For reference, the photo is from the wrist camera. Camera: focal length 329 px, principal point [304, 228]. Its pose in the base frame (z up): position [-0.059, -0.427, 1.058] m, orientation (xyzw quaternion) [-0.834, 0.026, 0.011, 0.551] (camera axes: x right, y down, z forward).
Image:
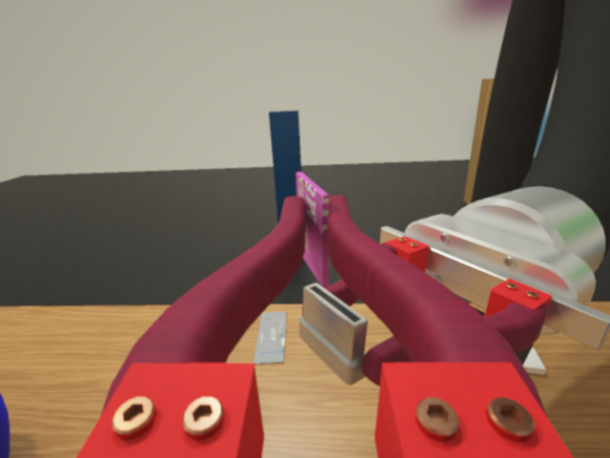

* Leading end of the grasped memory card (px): [312, 268]
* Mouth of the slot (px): [333, 302]
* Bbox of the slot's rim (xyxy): [309, 285, 361, 322]
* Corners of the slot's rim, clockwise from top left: [309, 287], [315, 285], [361, 318], [354, 322]
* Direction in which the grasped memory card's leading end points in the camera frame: [0.03, 0.89, 0.45]
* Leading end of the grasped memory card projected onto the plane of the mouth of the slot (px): [312, 292]
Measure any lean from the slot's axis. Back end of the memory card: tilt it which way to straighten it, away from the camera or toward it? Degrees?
Away from the camera, 6°
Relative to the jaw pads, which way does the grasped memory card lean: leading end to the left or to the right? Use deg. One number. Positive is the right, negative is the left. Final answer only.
0
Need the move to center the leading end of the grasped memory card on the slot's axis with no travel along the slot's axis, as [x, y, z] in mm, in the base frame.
[7.2, -6.0, -0.3]
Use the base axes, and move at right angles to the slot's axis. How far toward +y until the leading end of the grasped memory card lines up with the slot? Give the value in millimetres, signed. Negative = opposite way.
-6.0
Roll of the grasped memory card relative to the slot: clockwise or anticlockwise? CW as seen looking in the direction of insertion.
Clockwise
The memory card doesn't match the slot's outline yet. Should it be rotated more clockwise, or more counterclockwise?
It should be rotated more counterclockwise.
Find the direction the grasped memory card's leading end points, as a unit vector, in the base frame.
[-0.02, 0.06, -1.00]
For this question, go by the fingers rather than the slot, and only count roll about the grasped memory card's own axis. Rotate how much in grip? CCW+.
-20°
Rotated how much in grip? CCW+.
+20°
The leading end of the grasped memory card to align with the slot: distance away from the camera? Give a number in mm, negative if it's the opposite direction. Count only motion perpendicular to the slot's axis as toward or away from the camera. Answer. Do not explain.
-5.2
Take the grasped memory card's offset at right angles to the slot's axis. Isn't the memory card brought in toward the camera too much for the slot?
No
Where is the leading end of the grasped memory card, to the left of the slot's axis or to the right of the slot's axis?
Left
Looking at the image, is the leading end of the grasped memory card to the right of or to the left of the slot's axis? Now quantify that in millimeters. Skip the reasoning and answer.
Left, 7.8 mm
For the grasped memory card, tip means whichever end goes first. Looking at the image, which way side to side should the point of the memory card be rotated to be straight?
Left
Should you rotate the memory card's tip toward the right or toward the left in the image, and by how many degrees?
Toward the left, 2°
